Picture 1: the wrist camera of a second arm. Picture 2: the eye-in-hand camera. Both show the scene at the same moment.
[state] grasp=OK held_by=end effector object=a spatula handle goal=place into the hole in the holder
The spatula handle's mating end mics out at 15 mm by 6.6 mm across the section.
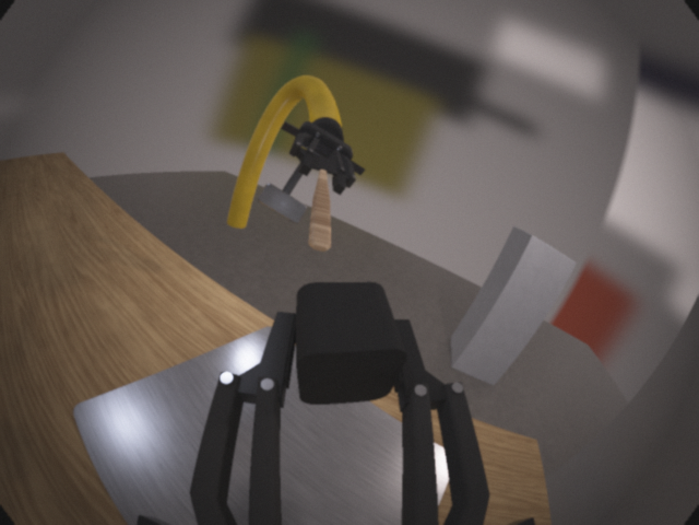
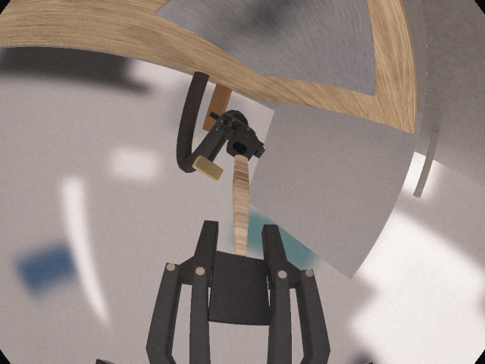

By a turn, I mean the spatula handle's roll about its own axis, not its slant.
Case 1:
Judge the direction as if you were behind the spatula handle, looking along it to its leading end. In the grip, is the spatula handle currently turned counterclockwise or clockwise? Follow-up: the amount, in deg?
Clockwise, 15°

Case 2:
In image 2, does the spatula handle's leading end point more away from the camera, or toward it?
Away

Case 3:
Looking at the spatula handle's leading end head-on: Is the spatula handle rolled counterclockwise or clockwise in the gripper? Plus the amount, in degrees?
Counterclockwise, 15°

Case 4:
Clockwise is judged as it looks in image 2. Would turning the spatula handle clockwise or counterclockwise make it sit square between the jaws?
Counterclockwise

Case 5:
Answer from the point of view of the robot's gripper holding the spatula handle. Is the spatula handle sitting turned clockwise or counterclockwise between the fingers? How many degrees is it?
Clockwise, 15°
